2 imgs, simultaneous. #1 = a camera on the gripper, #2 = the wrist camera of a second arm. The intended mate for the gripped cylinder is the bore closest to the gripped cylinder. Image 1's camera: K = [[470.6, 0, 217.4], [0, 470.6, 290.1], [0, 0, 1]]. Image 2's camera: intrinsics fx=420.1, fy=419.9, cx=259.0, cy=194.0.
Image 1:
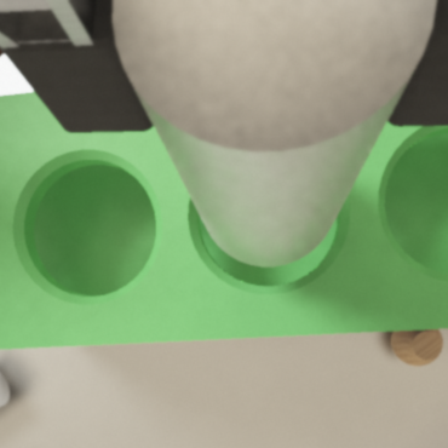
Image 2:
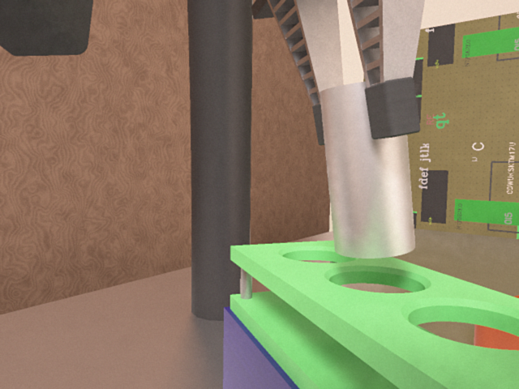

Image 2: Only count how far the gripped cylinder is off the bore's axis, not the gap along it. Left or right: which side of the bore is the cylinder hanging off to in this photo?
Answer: left
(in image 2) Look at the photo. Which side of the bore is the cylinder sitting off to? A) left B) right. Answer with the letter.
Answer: A
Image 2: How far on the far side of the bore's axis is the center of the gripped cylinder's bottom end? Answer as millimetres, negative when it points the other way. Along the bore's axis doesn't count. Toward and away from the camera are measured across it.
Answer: 0
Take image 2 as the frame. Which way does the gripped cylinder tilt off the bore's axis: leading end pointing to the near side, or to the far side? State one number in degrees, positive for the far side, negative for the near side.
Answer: 4
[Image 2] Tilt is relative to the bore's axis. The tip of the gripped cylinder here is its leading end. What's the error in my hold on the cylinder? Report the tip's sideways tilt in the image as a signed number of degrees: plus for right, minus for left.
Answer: 6°
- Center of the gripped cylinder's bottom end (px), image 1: (268, 200)
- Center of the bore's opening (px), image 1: (267, 213)
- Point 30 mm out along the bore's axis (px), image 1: (267, 181)
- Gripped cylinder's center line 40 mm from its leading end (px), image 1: (268, 71)
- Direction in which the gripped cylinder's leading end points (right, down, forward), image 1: [0.10, 0.12, 0.99]
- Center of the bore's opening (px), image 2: (375, 277)
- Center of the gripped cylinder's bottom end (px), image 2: (374, 247)
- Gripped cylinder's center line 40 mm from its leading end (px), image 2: (363, 119)
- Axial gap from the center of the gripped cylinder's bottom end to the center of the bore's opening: 10 mm
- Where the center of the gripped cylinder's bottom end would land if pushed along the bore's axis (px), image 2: (372, 277)
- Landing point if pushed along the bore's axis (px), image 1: (268, 208)
